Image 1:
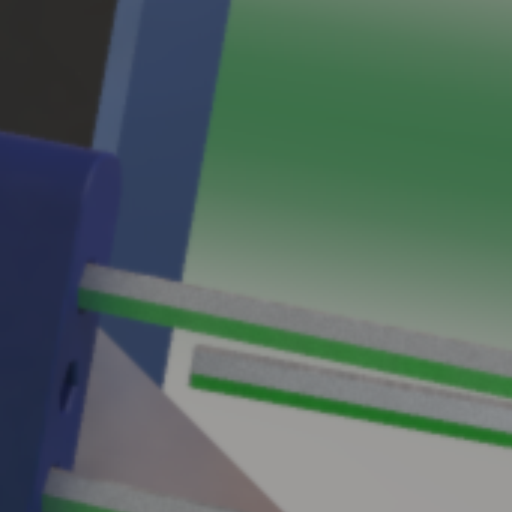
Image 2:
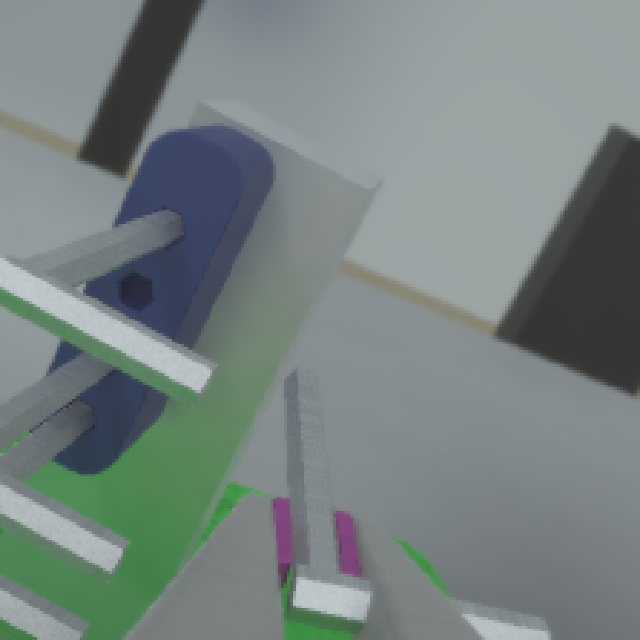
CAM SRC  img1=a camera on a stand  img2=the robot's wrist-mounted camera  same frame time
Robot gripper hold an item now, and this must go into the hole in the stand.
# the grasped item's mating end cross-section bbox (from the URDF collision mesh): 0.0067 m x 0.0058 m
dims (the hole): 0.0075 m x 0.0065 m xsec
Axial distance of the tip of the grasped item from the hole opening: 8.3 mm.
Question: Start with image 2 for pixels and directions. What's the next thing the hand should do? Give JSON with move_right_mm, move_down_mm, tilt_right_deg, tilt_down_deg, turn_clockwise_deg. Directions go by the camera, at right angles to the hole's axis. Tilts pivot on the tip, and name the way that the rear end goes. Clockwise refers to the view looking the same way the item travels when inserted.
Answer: {"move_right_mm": -33.6, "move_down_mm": -14.2, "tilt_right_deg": -10, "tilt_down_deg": -5, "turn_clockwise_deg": 12}
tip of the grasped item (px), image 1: (191,365)
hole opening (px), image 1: (69,388)
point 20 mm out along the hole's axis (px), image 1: (211,420)
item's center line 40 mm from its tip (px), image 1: (463,416)
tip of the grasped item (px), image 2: (301,383)
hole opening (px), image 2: (134,293)
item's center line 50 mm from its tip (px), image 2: (310,497)
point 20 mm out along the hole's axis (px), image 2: (101,311)
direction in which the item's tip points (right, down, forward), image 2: [0.00, -0.31, 0.95]
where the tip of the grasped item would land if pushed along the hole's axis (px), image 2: (308,372)
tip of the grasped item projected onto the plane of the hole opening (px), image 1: (137,353)
